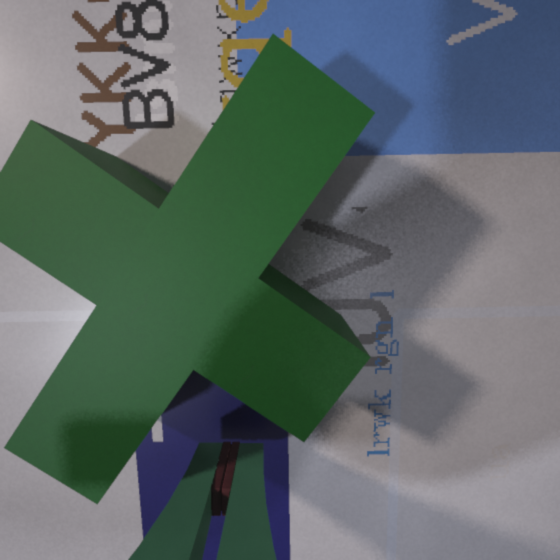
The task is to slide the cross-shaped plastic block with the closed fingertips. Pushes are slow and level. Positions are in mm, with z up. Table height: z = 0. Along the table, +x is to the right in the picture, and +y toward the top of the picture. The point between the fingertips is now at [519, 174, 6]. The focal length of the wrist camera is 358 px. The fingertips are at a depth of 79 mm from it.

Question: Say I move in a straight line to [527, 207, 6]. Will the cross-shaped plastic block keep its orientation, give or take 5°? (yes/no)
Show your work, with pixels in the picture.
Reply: The push goes from [232, 452] to [271, 307].
In the picture, it goes mostly up.
The center of mass is at [196, 279]. Projected to the push's height, it's at [204, 274].
The push's line passes right of the center of mass.
Pushing up, right of the center of mass, turns it counterclockwise.
Answer: no

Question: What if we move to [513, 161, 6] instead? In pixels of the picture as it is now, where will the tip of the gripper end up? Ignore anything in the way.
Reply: [207, 507]

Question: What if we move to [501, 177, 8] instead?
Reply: [149, 448]

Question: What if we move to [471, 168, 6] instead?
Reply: [21, 480]

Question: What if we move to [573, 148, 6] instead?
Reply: [470, 555]

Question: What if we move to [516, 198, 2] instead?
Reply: [222, 342]
